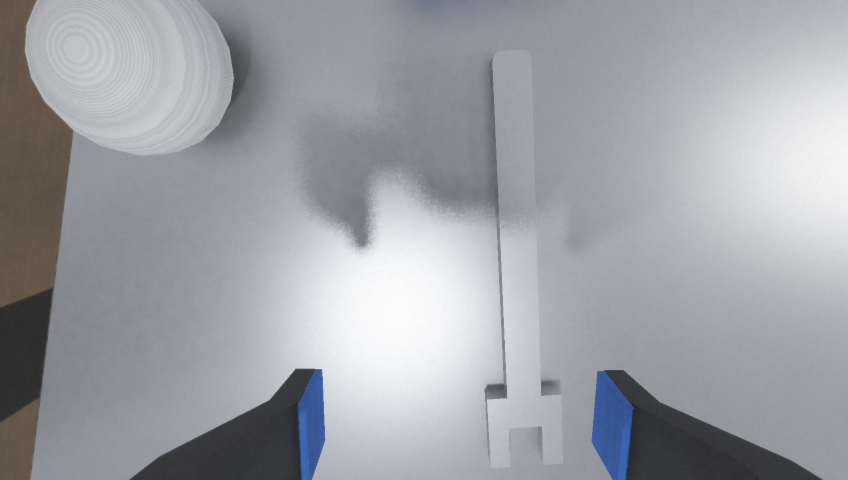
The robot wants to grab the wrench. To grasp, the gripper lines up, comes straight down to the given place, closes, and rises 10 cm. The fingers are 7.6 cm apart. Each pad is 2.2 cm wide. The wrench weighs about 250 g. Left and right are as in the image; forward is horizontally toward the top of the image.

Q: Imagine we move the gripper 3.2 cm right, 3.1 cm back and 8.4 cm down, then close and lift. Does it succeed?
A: Yes.

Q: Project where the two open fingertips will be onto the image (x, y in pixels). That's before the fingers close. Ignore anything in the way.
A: (433, 367) and (594, 368)

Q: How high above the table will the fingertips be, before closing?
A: 0.5 cm

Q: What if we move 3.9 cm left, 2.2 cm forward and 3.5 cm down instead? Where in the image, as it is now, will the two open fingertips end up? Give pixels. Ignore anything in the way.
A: (229, 292) and (449, 293)

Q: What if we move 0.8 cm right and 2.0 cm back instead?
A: (354, 467) and (616, 469)

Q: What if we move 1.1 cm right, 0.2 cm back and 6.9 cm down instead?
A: (385, 322) and (563, 323)

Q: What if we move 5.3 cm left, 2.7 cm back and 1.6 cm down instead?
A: (175, 454) and (407, 456)
